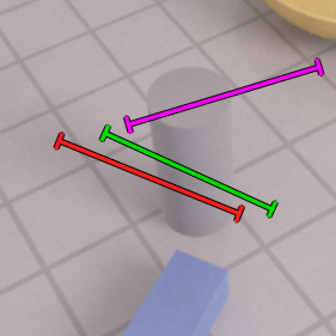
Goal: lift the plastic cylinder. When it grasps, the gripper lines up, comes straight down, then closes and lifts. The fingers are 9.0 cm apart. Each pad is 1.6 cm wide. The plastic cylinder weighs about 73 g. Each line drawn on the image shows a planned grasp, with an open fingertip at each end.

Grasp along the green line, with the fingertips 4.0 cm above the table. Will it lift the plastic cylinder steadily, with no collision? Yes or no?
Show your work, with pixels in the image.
Open fingertips: (104, 133) and (272, 209)
Way in: clear.
The fingers overlap it by 3.9 cm from their tips.
Width at the pads: 3.5 cm
Once gripped, the pads press on it head-on.
Weight: about 73 g
Center of mass: (193, 155), 1.0 cm horizontally from the middle of where it's gripped
The pads can hold that.
Answer: Yes
